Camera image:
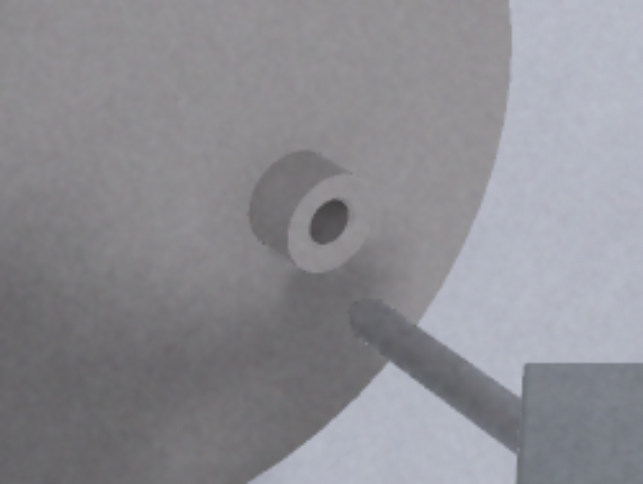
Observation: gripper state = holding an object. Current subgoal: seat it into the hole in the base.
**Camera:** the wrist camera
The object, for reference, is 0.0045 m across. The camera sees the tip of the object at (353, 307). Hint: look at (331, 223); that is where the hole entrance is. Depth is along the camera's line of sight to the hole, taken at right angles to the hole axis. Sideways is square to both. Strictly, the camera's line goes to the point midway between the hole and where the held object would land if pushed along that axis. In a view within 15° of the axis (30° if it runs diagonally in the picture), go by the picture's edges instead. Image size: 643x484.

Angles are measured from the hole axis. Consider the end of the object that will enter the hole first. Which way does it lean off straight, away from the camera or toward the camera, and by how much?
Away from the camera, 3°
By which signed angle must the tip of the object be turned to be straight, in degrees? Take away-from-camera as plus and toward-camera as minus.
-3°
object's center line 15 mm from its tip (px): (439, 369)
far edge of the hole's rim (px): (345, 233)
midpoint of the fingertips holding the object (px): (588, 449)
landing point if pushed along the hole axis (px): (310, 277)
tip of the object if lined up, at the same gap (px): (376, 251)
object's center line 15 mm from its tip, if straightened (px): (445, 370)
